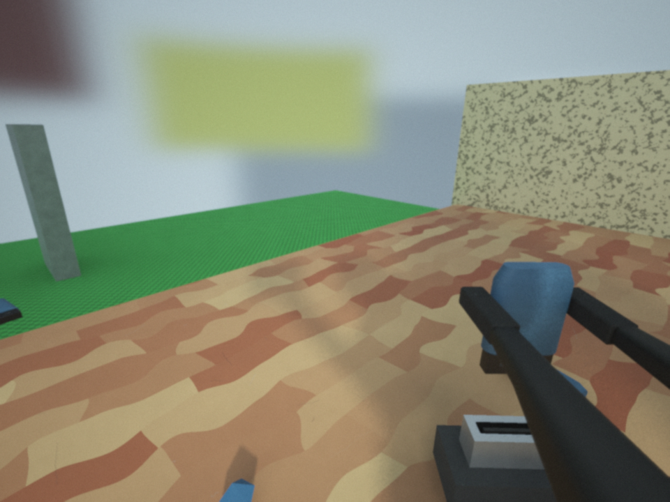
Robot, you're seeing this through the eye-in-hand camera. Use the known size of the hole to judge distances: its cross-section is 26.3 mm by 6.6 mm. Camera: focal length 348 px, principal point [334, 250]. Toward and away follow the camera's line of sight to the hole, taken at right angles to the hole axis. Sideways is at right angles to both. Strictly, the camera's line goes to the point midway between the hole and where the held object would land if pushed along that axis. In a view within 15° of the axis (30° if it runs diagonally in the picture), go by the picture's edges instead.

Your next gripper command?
Twist the grasped piece 2° clockwise, as seen from its back end. Shift the grasped piece 3 mm to the right and 3 mm away from the viewer. Then slide it straight in.
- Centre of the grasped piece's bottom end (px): [513, 369]
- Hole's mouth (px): [507, 428]
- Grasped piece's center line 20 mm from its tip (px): [522, 326]
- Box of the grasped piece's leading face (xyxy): [478, 364, 549, 374]
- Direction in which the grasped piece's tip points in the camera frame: [-0.01, 0.94, 0.33]
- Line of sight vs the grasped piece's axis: 56°
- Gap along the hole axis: 32 mm
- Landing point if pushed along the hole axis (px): [499, 430]
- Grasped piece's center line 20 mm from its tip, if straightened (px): [522, 326]
